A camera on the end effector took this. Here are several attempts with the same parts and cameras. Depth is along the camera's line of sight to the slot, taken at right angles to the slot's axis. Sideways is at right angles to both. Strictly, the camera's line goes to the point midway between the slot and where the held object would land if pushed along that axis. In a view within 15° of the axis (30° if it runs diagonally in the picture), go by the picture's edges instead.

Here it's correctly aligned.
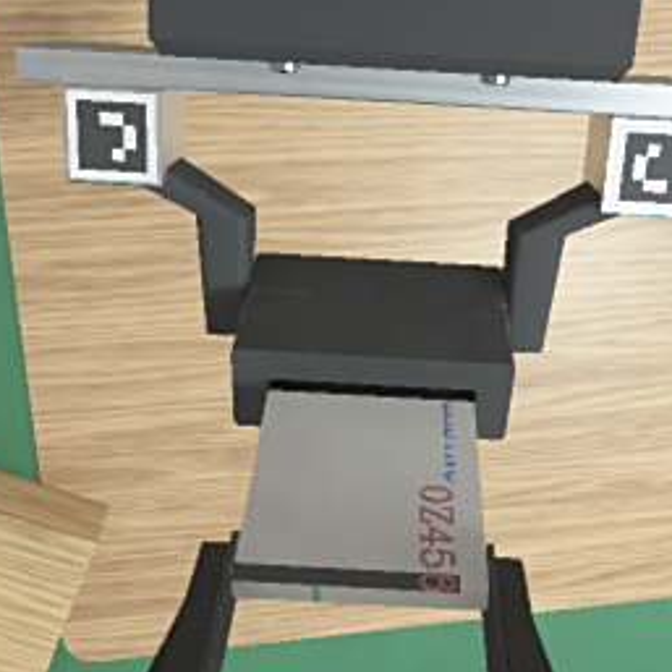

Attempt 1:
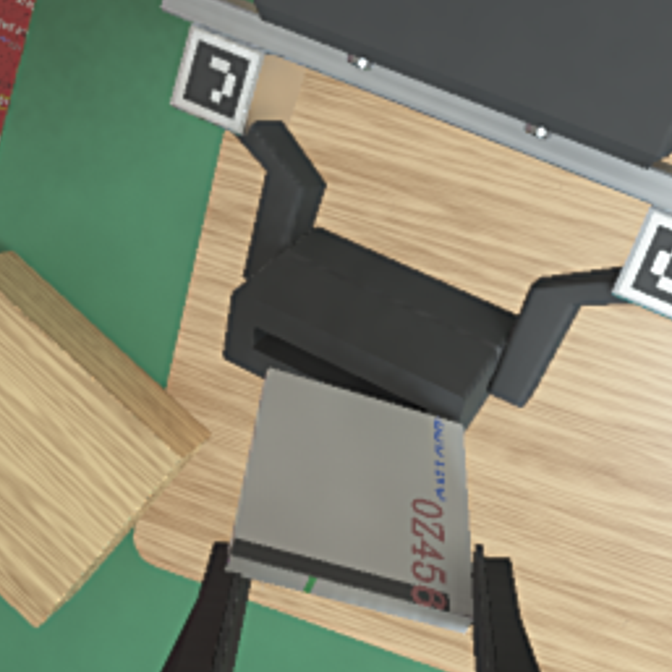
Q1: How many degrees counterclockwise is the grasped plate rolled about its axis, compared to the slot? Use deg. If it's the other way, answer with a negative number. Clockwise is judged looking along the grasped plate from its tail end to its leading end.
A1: -8
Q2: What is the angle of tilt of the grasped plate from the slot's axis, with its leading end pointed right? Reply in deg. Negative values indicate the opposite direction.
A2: -22
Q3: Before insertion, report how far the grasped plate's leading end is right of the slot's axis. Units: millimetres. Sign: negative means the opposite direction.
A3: +6.7
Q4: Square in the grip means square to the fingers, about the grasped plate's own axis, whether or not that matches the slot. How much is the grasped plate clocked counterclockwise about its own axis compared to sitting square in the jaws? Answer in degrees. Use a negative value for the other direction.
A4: -17
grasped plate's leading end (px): (364, 404)
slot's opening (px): (336, 377)
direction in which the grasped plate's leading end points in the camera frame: [0.03, -0.56, 0.83]
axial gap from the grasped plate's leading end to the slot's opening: 9.0 mm

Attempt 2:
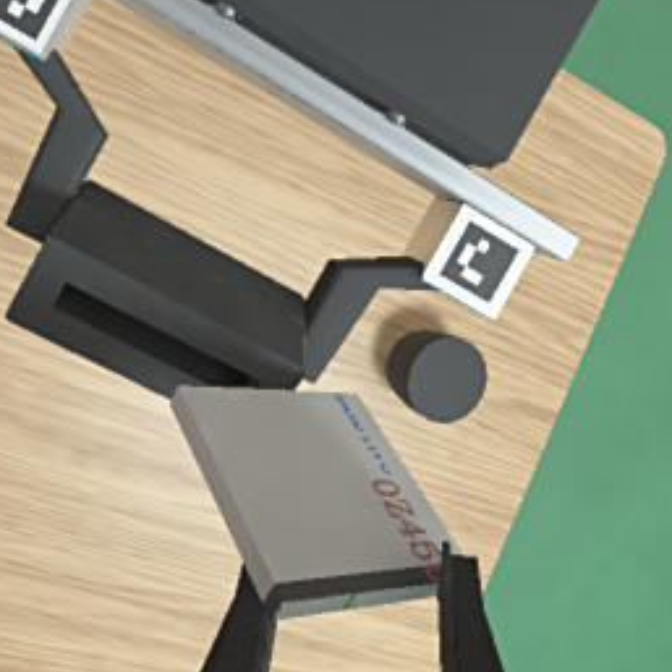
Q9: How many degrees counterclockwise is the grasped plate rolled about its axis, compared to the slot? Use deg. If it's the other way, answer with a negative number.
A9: +7
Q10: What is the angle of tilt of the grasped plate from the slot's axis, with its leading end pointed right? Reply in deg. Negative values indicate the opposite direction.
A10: -27
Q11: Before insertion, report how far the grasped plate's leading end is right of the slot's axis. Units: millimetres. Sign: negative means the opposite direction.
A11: +18.9
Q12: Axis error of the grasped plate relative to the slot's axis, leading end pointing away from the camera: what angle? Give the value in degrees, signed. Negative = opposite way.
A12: -14
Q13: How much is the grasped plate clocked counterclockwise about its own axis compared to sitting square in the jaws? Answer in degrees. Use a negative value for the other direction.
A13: -28
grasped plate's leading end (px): (269, 397)
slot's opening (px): (159, 345)
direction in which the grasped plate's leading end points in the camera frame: [-0.46, -0.62, 0.63]
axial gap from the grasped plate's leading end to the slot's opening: 8.7 mm

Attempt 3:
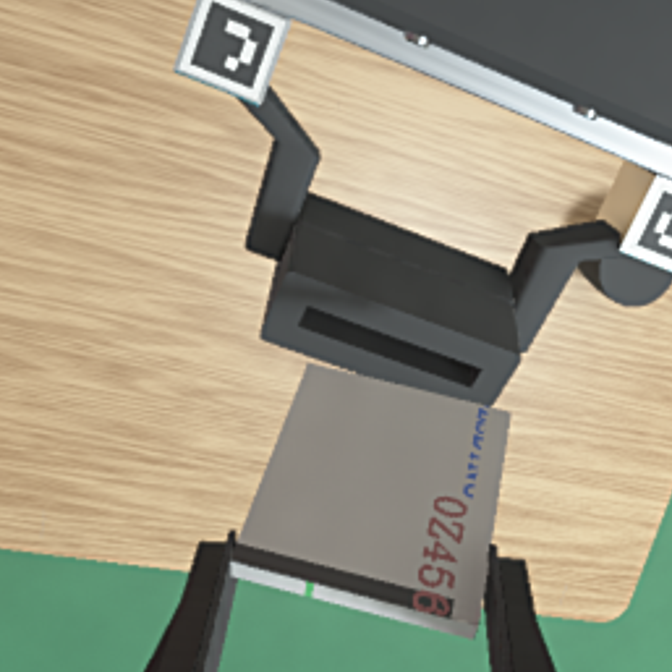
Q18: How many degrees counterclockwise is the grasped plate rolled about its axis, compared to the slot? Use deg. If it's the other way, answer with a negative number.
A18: +15
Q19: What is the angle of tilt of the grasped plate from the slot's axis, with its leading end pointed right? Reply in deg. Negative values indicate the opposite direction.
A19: +10
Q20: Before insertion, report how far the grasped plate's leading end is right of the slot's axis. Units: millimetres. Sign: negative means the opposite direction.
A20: +3.1
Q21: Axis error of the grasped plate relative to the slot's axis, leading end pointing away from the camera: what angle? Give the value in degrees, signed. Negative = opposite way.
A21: -6
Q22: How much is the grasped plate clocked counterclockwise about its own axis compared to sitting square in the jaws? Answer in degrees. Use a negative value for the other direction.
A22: -5
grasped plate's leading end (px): (407, 393)
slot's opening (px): (391, 348)
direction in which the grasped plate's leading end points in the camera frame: [0.21, -0.63, 0.75]
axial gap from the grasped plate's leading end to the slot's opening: 21.8 mm

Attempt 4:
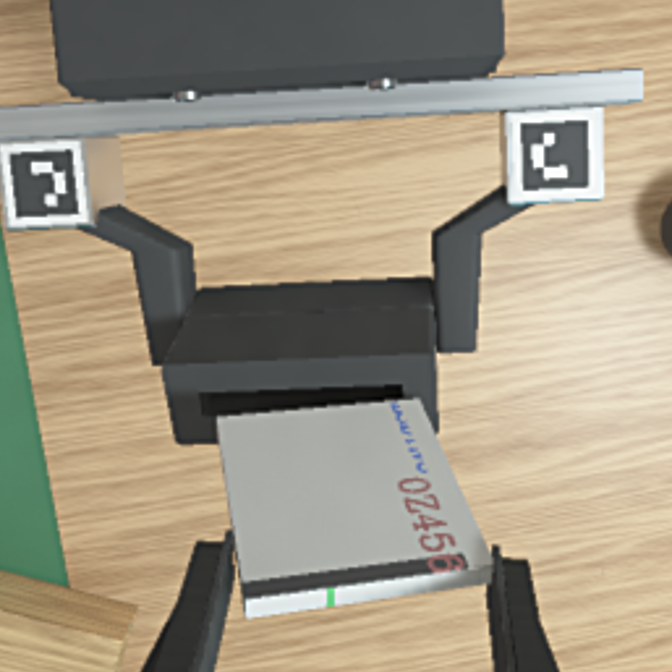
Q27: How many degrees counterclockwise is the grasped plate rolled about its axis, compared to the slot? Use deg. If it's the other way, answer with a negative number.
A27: -7
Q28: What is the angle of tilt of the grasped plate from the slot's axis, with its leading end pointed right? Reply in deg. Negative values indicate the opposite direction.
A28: -16
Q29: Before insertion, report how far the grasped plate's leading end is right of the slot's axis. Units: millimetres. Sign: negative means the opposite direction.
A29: +3.6
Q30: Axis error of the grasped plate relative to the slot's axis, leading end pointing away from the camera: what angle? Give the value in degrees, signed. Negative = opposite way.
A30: -1
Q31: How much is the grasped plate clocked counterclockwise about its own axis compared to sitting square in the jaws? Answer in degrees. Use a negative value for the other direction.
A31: -1
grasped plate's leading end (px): (319, 416)
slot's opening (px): (301, 401)
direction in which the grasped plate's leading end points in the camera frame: [-0.24, -0.49, 0.84]
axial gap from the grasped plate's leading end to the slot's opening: 5.8 mm

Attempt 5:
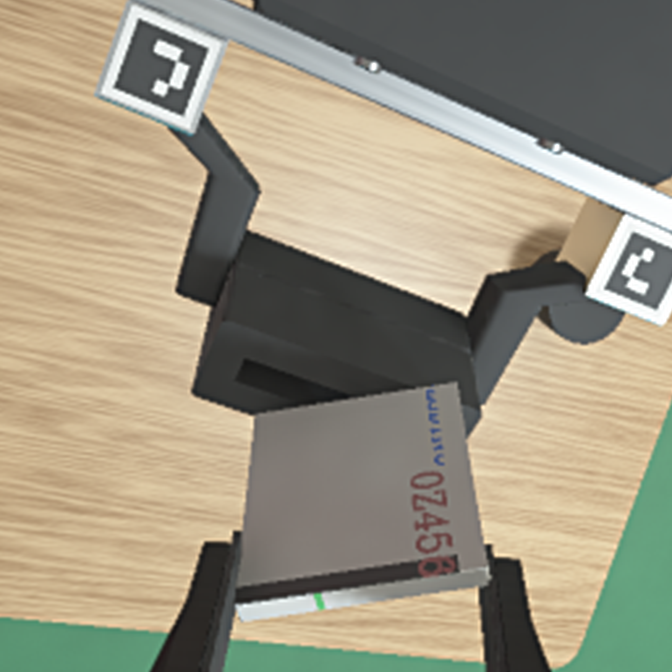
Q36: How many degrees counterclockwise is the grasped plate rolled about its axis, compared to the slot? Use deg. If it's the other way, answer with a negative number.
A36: +35
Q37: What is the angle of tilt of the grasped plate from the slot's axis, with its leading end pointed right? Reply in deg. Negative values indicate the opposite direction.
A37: -1
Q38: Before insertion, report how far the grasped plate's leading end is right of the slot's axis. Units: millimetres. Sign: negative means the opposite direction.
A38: +3.2
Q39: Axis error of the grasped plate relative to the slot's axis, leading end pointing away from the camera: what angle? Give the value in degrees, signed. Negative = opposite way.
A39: -1
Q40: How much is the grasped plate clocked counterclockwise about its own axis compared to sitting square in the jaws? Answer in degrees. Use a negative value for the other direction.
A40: +13
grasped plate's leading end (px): (357, 406)
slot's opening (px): (338, 403)
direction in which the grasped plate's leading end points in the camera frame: [-0.04, -0.55, 0.83]
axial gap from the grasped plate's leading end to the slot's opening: 1.1 mm

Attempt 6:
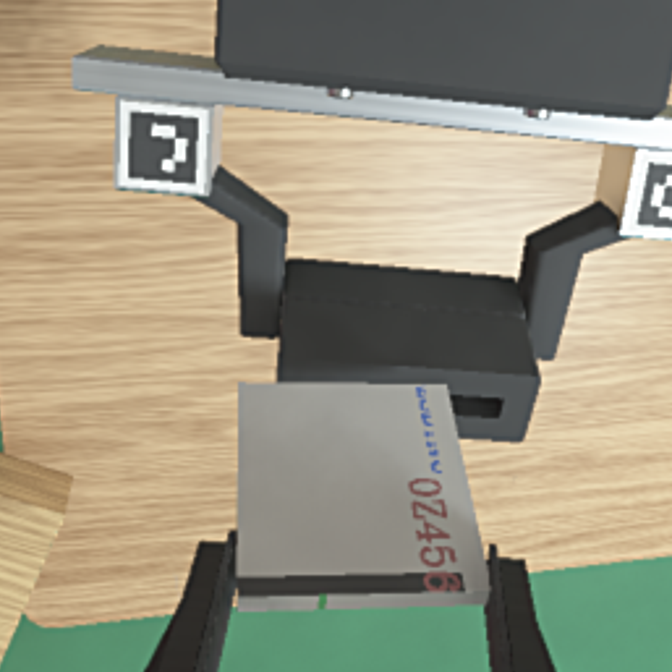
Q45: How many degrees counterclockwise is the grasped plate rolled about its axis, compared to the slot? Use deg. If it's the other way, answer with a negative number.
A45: 0
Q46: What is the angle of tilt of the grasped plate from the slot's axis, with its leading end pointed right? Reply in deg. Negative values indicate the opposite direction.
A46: -4
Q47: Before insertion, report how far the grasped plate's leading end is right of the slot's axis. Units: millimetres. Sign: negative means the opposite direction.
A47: -10.8
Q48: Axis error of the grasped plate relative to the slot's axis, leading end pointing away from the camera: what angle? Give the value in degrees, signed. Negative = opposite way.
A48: -4
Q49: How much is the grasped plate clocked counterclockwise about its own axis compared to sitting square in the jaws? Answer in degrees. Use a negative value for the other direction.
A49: -4
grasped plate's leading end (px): (343, 390)
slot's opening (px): (405, 401)
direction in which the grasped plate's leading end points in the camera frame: [-0.11, -0.64, 0.76]
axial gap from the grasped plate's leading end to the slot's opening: 9.9 mm

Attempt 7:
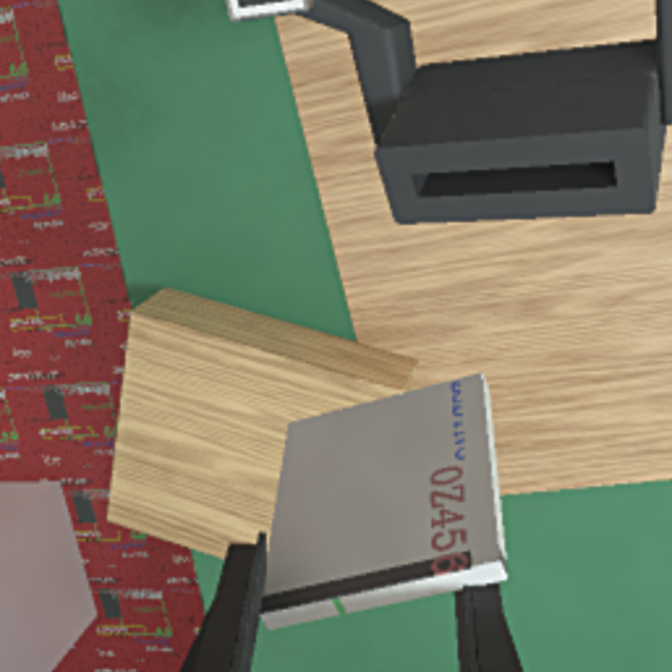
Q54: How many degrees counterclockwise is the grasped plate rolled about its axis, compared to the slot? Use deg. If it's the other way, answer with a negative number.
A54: +6
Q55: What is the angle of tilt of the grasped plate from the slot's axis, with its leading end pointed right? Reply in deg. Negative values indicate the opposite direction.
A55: -12
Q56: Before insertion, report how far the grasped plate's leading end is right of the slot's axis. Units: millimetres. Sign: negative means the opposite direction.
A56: -6.9
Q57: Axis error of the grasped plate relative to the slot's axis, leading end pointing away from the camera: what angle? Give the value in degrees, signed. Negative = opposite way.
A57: +12
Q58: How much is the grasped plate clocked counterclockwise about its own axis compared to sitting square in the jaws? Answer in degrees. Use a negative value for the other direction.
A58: +23
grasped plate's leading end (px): (387, 405)
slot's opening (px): (510, 180)
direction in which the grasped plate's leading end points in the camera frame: [0.03, -0.56, 0.83]
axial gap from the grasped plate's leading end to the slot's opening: 34.7 mm
